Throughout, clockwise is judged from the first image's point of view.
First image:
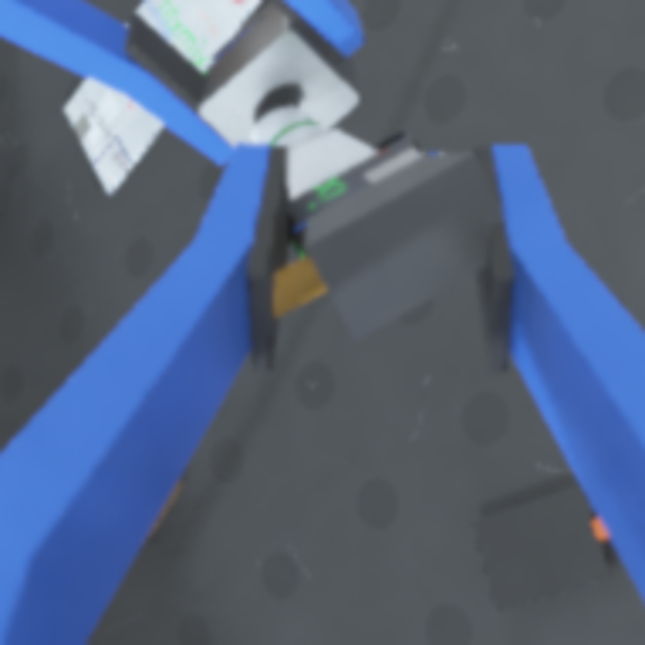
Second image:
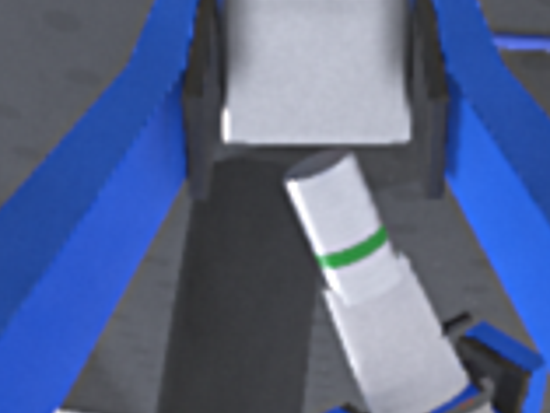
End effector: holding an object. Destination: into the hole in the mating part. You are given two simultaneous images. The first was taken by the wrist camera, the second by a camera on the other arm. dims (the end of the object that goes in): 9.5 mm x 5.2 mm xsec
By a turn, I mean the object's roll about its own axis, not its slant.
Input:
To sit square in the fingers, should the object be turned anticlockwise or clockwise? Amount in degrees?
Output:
26° clockwise
